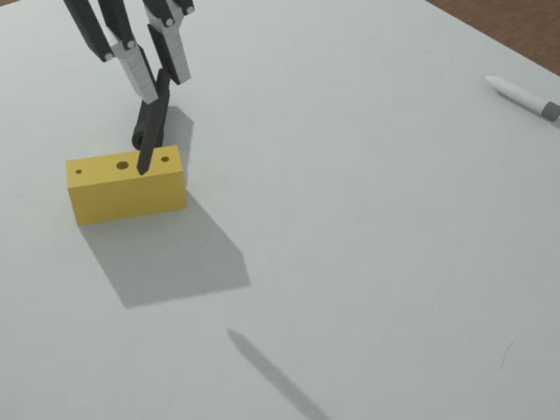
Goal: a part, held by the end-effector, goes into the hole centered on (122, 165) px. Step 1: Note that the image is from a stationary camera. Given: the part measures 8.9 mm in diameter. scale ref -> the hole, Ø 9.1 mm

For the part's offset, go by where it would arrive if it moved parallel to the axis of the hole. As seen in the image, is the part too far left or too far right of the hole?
Too far right
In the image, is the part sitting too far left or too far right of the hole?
Right
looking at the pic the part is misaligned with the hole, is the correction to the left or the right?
to the left
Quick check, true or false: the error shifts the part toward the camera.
True
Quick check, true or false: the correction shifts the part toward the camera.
False
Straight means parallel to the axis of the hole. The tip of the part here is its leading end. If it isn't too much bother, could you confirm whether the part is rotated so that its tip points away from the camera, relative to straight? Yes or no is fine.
No
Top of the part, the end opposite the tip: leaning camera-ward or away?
Away
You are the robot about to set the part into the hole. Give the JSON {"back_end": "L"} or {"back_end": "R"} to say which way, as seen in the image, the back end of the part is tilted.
{"back_end": "R"}
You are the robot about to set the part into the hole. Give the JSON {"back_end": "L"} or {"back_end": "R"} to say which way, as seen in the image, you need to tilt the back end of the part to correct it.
{"back_end": "L"}
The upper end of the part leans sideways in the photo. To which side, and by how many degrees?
Right, 18.3°
